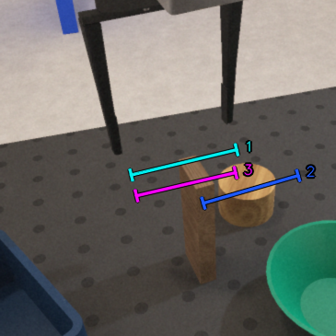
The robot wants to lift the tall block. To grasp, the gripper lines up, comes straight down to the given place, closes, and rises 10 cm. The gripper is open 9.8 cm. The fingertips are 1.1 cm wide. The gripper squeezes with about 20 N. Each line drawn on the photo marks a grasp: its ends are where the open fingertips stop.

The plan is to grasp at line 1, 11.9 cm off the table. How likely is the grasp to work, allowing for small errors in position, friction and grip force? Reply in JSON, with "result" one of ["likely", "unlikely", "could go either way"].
{"result": "likely"}
